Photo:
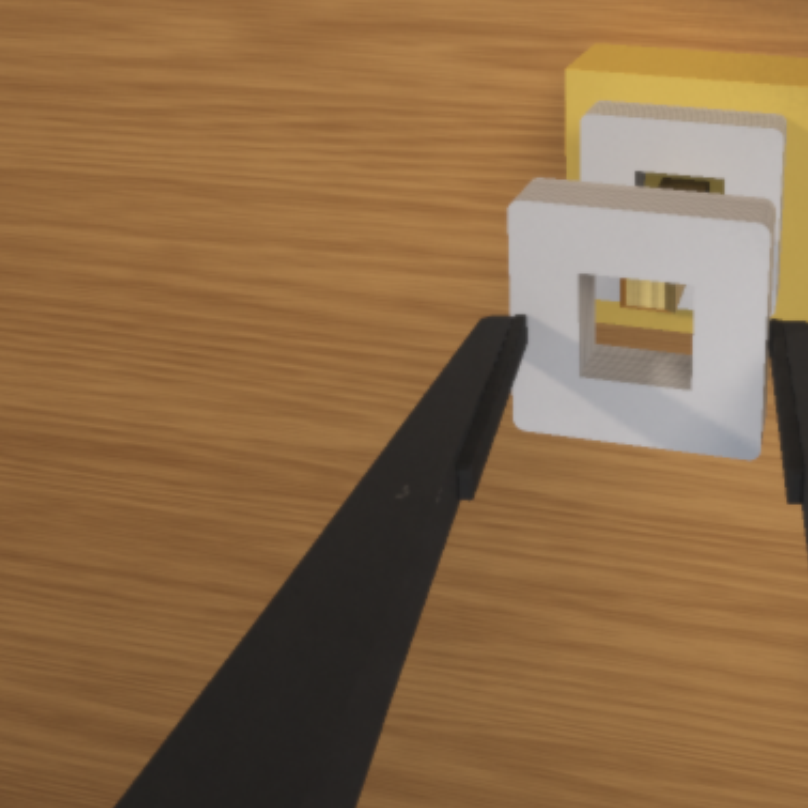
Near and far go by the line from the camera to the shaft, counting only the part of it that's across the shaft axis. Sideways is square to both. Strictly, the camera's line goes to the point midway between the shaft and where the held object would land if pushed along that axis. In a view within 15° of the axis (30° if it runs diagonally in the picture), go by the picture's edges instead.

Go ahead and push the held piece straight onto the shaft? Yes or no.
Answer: Yes. It's lined up and straight, so push it straight on.

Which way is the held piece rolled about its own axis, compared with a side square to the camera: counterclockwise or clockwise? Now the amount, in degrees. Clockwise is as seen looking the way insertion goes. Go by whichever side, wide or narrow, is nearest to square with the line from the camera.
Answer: counterclockwise, 20°
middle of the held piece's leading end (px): (648, 301)
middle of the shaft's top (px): (645, 289)
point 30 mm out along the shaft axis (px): (592, 406)
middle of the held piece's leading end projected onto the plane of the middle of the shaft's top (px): (653, 289)
